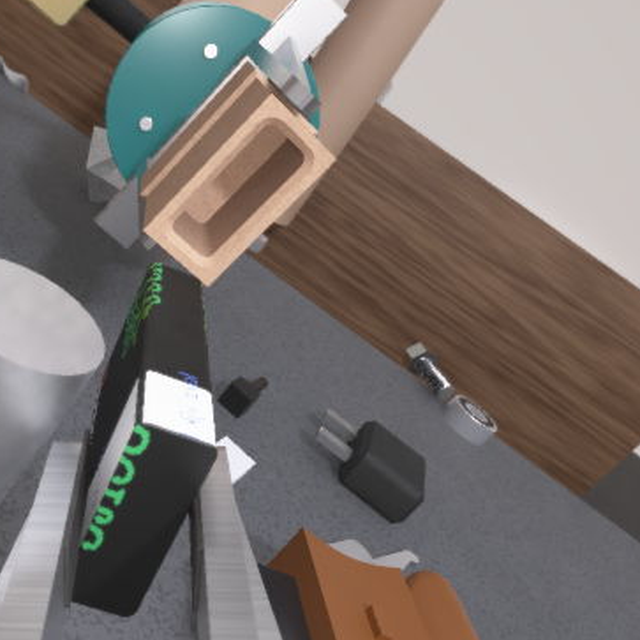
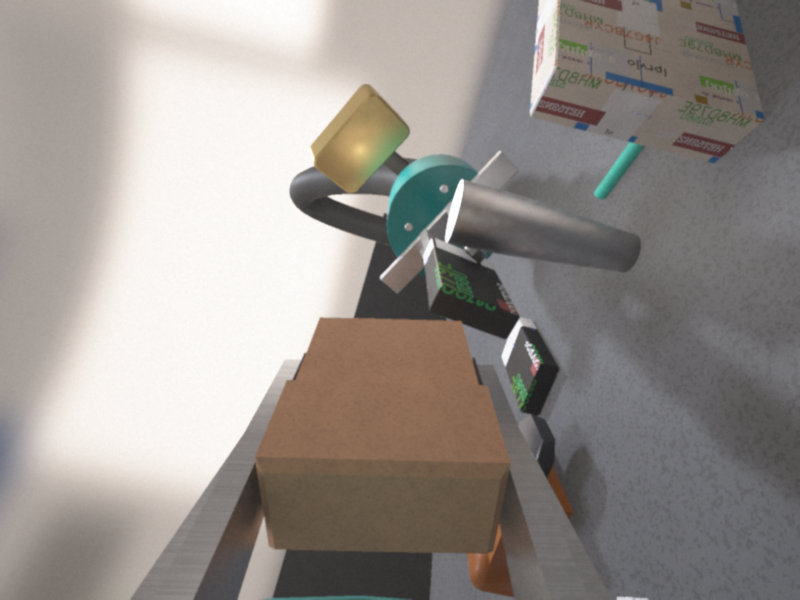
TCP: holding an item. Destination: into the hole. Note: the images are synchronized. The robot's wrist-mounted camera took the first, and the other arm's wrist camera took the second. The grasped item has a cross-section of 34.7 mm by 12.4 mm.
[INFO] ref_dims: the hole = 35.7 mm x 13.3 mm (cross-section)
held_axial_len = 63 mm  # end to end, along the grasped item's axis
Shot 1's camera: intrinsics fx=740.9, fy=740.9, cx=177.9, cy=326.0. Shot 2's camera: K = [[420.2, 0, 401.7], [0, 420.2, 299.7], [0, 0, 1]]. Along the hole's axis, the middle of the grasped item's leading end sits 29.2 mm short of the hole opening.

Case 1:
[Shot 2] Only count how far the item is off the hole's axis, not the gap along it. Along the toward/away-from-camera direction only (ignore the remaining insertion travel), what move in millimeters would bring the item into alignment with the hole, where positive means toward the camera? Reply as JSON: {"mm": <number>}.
{"mm": 7.1}
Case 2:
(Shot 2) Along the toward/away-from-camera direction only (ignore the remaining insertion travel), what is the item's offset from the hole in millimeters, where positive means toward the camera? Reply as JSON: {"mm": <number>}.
{"mm": -7.1}
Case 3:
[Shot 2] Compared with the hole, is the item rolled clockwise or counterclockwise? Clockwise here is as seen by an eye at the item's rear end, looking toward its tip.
Counterclockwise
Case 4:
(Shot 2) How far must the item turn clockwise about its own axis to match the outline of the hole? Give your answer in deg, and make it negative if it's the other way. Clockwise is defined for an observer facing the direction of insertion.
20.5
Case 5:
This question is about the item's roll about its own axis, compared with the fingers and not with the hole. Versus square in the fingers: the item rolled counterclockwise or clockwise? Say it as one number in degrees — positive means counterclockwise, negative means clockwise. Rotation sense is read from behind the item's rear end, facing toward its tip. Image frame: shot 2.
-19.7
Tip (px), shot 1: (148, 337)
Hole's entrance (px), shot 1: (238, 195)
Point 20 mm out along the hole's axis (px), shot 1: (245, 218)
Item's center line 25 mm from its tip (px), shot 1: (144, 394)
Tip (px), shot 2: (475, 313)
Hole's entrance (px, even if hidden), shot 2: (390, 349)
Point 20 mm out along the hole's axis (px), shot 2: (391, 320)
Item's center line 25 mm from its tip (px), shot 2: (466, 288)
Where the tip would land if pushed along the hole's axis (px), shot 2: (489, 354)
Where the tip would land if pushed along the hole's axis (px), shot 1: (151, 288)
